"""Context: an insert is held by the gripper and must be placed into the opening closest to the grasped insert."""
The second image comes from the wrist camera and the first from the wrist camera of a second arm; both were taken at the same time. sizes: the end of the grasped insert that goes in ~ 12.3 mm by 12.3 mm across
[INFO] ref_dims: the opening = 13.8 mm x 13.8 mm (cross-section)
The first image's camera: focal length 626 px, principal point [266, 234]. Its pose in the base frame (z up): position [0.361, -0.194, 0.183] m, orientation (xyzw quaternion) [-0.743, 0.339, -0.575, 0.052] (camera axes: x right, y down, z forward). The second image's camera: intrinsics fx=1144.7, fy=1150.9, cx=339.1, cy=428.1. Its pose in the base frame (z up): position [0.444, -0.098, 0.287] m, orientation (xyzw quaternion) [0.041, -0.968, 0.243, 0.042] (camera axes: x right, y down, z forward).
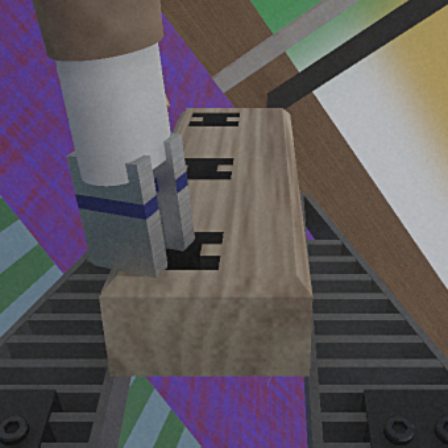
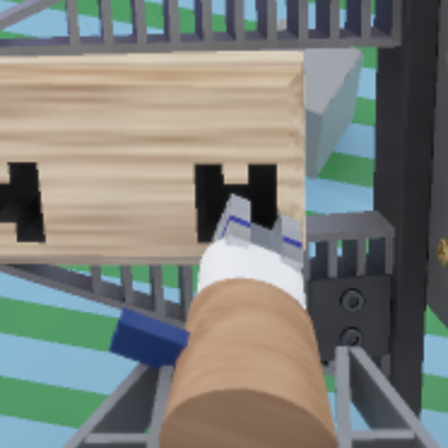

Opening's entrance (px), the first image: [180, 250]
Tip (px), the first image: [145, 253]
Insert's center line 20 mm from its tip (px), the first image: [124, 140]
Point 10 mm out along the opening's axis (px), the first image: [177, 195]
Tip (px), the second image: [251, 238]
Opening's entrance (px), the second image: [236, 204]
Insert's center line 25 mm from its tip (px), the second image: [251, 299]
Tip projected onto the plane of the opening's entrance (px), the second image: [252, 237]
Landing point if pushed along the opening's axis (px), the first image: [145, 257]
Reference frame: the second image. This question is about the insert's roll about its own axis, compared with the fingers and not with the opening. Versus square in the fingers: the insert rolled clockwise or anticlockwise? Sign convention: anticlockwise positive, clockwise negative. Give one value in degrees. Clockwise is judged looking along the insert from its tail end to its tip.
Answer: -25
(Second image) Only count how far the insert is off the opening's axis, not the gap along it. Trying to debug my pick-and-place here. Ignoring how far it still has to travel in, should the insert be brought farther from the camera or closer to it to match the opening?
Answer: Closer
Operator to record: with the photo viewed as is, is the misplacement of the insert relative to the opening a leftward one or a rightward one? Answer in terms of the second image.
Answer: Rightward
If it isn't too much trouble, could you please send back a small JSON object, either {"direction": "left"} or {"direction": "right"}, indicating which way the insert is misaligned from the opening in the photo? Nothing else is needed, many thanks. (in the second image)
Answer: {"direction": "right"}
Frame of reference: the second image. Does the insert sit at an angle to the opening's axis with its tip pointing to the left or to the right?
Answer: Left
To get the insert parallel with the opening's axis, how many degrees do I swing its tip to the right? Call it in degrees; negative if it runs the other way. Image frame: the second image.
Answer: 4
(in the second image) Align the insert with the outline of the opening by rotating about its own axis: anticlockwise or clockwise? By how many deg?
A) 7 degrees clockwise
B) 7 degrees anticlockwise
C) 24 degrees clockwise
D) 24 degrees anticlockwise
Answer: D
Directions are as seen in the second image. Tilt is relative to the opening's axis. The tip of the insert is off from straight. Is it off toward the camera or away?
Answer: toward
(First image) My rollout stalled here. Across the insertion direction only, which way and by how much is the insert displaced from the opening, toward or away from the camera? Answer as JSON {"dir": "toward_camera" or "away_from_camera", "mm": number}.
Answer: {"dir": "toward_camera", "mm": 1}
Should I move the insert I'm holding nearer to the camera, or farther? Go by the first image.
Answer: I should move it farther.
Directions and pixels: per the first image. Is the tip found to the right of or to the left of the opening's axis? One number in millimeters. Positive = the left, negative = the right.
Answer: 6
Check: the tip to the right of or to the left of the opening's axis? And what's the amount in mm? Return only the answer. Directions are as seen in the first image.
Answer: Left, 6 mm
